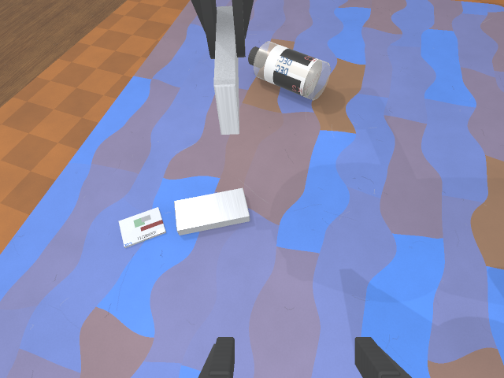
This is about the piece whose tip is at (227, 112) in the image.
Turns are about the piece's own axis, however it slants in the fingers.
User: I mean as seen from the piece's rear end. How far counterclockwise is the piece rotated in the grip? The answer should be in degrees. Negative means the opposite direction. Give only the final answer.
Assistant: 1
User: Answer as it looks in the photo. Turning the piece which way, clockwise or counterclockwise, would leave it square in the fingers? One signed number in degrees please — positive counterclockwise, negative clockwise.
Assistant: 1
